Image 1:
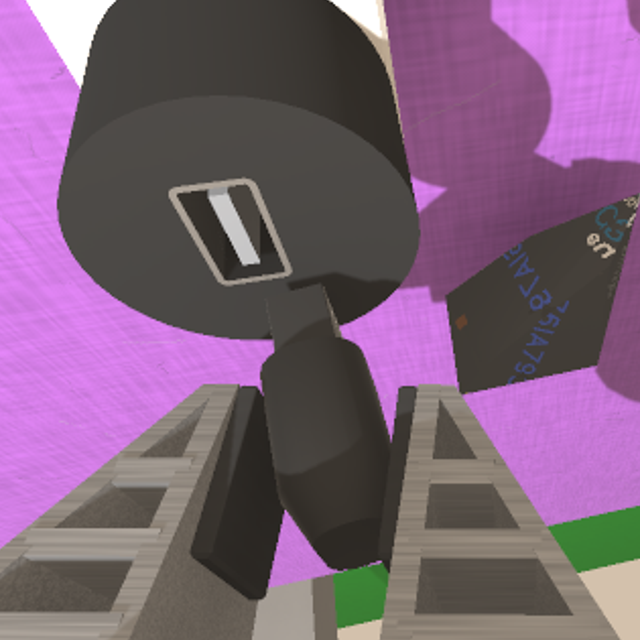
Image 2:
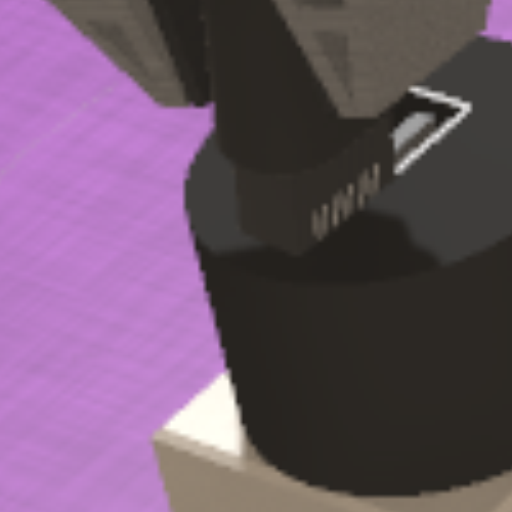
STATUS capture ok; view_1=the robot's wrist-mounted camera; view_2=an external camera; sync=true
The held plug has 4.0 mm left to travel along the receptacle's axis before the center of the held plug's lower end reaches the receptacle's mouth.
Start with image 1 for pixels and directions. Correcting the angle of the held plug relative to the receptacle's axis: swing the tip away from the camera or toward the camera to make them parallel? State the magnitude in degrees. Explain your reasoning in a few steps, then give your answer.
If it were straight, the held plug would be seen about 52° from end-on
It's seen about 48° from end-on
Its back end leans 52 - 48 = 4° toward the camera, so its tip points away from the camera
Answer: 4° toward
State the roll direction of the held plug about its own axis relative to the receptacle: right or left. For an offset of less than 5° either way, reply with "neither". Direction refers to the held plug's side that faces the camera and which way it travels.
neither
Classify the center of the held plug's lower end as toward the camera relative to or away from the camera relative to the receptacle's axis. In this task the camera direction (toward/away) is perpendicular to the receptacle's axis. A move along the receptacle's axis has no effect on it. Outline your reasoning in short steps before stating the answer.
Image 1: tip at (309, 324), receptacle at (235, 236)
Image 2: tip at (318, 206), receptacle at (385, 140)
Let g be the gap along the axis, d the offset away from image 1's camera, and s the offset to the right in image 1
s ≈ 9.1 mm
In image 1 it looks 12.0 mm out along the axis: 0.71 g + 0.7 d - 0.05 s = 12.0
In image 2 it looks -4.8 mm out along the axis: 0.82 g - 0.25 d - 0.51 s = -4.8
Solving: g = 4.0 mm, d = 13.7 mm
Answer: Away
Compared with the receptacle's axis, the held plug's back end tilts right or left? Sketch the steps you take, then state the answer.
Tip at (309, 324)
30 mm back along its center line: (348, 503)
If it were straight, that would be at (322, 516)
The difference has a component of 25.8 px right
At about 8.43 px/mm, that's 25.8 / 8.43 = 3.1 mm
Its back end leans asin(3.1 / 30) = 6° that way, so its tip points left
Answer: Right
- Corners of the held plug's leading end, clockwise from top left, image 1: (264, 296), (321, 281), (347, 348), (298, 362)
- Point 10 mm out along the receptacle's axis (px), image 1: (235, 295)
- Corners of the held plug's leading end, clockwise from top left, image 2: (238, 233), (337, 154), (397, 179), (298, 259)
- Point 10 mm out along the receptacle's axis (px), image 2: (367, 64)
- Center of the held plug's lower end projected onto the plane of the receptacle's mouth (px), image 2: (326, 237)
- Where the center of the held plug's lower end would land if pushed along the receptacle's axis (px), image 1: (307, 303)
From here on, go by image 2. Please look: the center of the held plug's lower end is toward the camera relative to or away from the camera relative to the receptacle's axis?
Toward
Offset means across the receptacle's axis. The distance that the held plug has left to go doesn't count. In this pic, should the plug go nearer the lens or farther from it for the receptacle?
Farther
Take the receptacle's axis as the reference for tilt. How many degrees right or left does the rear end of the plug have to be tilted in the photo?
7° left.
